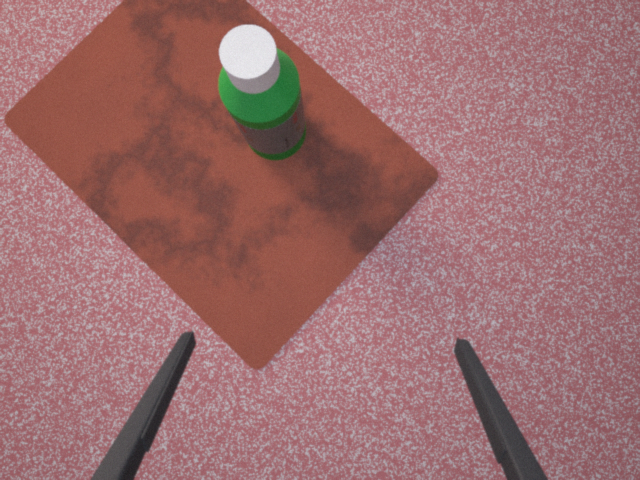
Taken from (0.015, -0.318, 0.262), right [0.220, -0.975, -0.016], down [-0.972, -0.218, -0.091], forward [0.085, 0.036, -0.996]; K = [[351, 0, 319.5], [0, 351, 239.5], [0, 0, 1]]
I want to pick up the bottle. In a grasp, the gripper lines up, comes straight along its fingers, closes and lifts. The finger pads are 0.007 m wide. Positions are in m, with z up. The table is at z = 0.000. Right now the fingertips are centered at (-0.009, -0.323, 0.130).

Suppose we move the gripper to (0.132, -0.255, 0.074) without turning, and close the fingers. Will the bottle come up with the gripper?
Yes.
